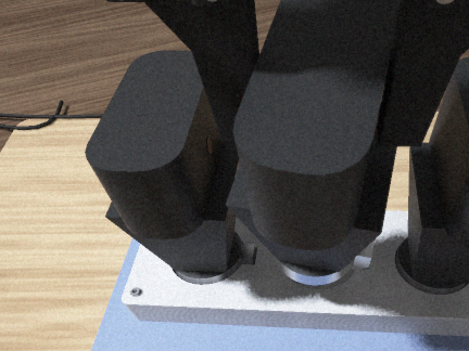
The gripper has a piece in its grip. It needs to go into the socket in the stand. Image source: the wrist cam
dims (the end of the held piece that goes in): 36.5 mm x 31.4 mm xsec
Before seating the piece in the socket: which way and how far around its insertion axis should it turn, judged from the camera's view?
counterclockwise 10°
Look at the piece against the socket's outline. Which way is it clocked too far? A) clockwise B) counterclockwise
A
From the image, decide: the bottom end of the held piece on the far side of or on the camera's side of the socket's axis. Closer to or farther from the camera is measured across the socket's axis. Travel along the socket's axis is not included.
Camera's side
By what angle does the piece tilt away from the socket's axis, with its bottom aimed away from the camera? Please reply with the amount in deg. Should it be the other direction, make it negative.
+9
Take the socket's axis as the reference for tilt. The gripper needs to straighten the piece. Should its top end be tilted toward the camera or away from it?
away
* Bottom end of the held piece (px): (314, 255)
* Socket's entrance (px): (319, 258)
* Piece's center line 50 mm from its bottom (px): (319, 151)
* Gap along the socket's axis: 13.4 mm
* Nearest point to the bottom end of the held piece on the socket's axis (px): (320, 236)
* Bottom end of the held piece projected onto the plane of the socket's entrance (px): (313, 276)
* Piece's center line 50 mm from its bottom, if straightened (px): (320, 130)
